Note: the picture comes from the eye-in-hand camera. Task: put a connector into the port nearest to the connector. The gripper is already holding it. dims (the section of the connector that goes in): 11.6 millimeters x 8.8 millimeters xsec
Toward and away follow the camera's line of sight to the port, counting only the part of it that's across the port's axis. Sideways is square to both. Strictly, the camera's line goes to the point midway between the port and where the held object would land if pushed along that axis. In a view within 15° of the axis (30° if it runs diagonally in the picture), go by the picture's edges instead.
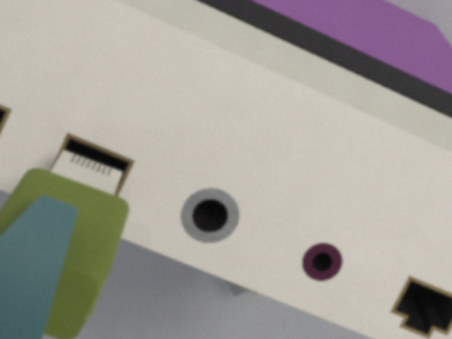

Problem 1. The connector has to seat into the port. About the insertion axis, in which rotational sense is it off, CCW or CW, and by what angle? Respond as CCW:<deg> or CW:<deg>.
CCW:2
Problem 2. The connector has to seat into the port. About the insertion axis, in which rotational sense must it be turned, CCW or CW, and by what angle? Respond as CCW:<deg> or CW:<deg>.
CW:2
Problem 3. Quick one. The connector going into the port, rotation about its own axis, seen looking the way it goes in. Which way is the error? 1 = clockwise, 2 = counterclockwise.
2
